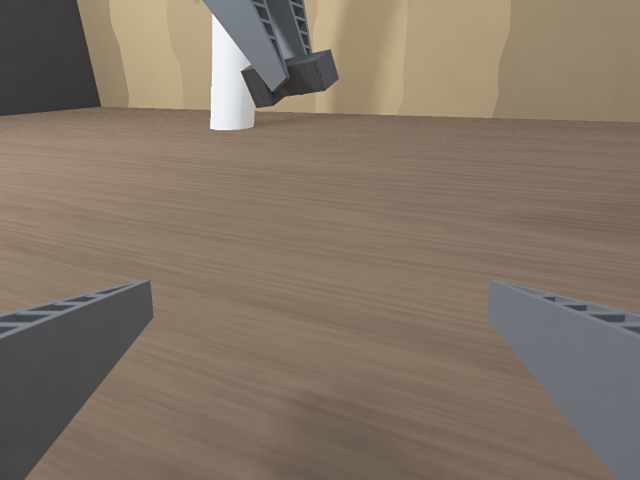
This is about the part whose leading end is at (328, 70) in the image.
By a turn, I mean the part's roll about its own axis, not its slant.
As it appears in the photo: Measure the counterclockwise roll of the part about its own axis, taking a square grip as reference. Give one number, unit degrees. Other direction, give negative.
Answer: 28
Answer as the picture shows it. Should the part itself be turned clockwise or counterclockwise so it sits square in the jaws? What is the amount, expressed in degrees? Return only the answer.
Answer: 28 deg clockwise
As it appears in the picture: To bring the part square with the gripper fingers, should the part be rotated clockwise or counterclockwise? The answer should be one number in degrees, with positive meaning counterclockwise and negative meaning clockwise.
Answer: -28
